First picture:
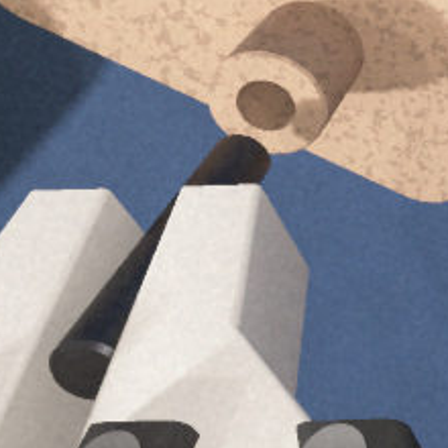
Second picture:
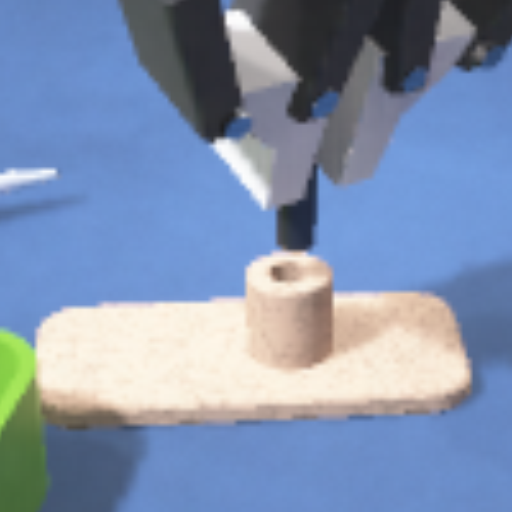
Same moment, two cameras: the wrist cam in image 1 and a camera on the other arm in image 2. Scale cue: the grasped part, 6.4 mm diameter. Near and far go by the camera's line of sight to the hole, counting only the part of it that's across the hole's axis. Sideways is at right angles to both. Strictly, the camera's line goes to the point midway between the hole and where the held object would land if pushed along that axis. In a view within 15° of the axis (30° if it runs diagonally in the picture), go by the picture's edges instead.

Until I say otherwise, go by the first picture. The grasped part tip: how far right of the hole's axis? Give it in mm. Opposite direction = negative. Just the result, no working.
1.4
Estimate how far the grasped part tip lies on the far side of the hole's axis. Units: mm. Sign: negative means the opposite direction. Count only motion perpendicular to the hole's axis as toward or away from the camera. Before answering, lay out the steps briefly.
The first picture: tip at (243, 156), hole at (266, 105)
The second picture: tip at (295, 244), hole at (288, 272)
Let g be the gap along the axis, d the offset away from the first picture's camera, and s the offset to the right in the first picture
s ≈ 1.4 mm
In the first picture it looks 5.8 mm out along the axis: 0.63 g + 0.78 d - 0.01 s = 5.8
In the second picture it looks 4.4 mm out along the axis: 0.87 g - 0.48 d - 0.05 s = 4.4
Solving: g = 6.4 mm, d = 2.3 mm
Final answer: 2.3
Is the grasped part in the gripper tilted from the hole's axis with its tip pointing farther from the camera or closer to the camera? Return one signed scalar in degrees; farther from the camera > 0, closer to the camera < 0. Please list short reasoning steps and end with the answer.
Tip at (243, 156)
20 mm back along its center line: (151, 284)
If it were straight, that would be at (145, 286)
The difference has a component of 4.6 px closer to the camera
At about 8.35 px/mm, that's 4.6 / 8.35 = 0.6 mm
Its rear end leans asin(0.6 / 20) = 2° that way, so its tip points farther from the camera
Final answer: 2
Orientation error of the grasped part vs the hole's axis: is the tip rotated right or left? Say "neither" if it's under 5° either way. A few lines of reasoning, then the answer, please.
Tip at (243, 156)
20 mm back along its center line: (151, 284)
If it were straight, that would be at (145, 286)
The difference has a component of 4.0 px right
At about 11.55 px/mm, that's 4.0 / 11.55 = 0.3 mm
Its rear end leans asin(0.3 / 20) = 1° that way, so its tip points left
Final answer: neither
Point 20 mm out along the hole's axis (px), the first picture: (178, 216)
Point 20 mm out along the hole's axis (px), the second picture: (286, 160)
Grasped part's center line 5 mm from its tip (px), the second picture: (296, 216)
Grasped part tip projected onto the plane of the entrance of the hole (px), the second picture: (296, 279)
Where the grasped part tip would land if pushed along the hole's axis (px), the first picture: (266, 125)
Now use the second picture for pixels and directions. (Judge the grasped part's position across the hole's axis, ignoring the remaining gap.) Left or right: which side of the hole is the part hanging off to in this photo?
right
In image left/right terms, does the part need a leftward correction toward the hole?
Yes
